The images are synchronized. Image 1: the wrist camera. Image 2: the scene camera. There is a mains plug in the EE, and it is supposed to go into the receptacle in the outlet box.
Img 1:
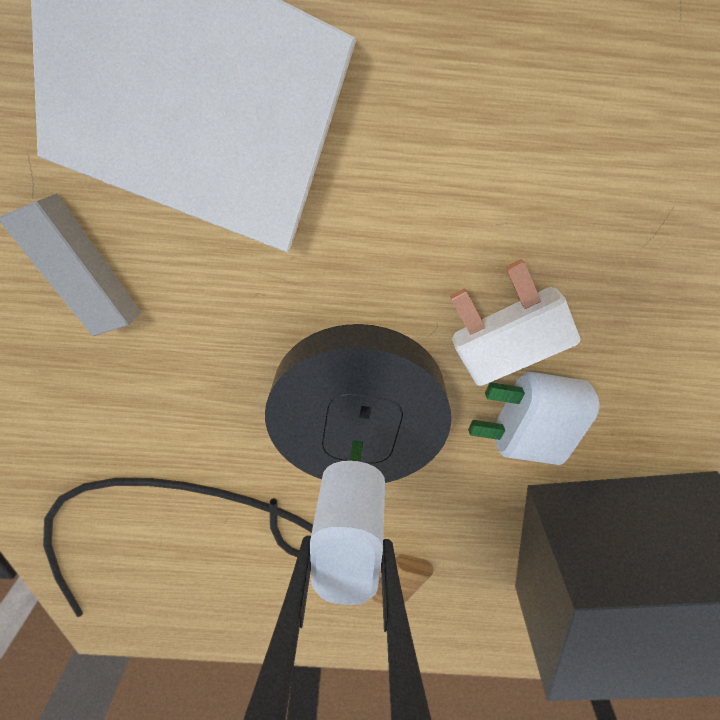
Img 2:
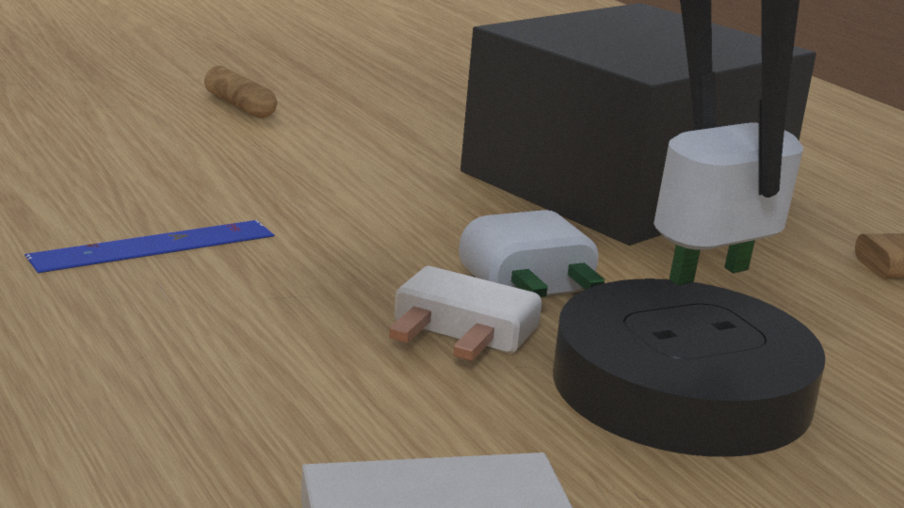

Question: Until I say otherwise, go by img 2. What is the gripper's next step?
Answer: Swing the mains plug's tail end 3 degrees further from the camera, pivoting on its leading end. Roll it 7 degrees clockwise, as seen from its tail end. Move the mains plug 1.4 mm to the left and 0.8 mm further from the camera. Then guide it straight in.
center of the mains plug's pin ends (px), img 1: [356, 465]
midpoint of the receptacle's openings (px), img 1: [361, 430]
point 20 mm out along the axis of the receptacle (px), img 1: [360, 466]
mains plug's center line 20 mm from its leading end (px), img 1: [351, 507]
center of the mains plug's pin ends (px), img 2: [708, 275]
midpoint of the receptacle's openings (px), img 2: [694, 330]
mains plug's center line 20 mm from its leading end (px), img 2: [721, 215]
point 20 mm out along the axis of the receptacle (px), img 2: [704, 270]
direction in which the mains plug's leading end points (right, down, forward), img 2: [-0.10, 0.89, 0.44]
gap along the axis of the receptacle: 18.9 mm
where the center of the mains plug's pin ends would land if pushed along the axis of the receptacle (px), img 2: [699, 332]
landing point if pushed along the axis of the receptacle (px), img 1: [357, 431]
